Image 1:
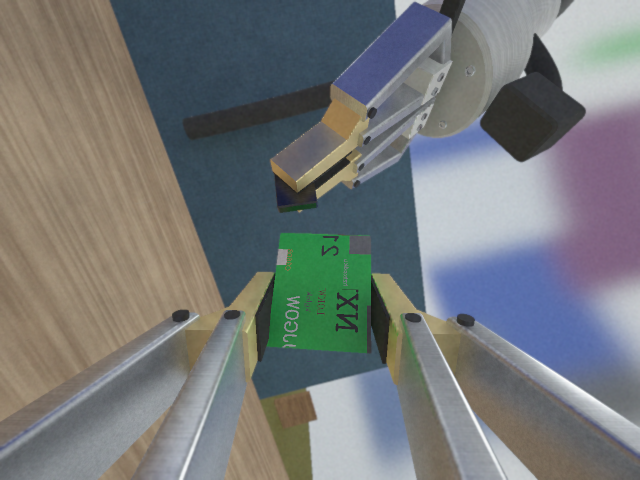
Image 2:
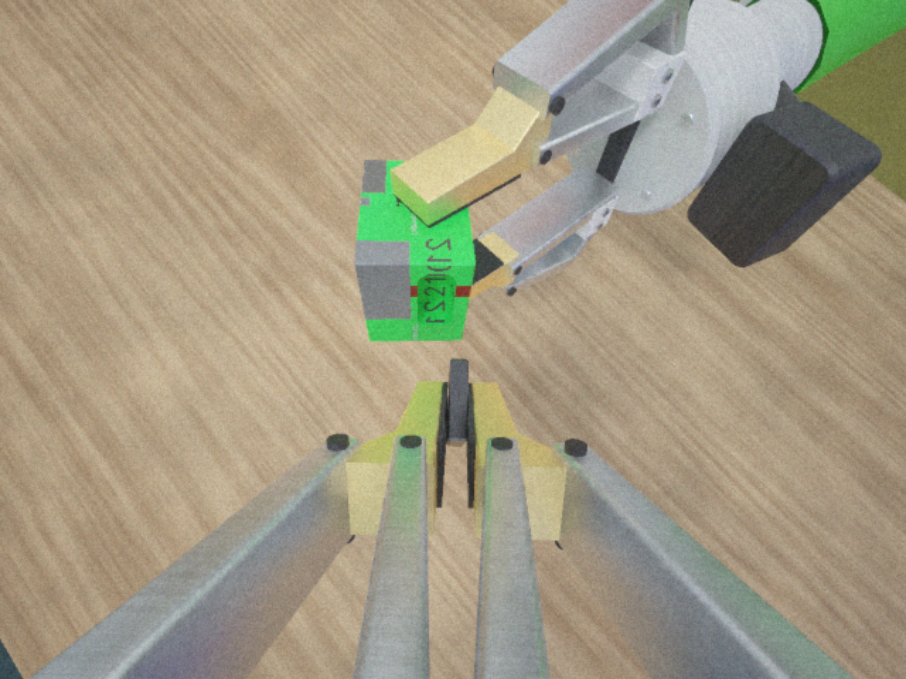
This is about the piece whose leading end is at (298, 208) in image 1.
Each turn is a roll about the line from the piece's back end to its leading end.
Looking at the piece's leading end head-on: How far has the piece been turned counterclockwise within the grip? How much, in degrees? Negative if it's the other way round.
+3

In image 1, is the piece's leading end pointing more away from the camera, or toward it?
toward
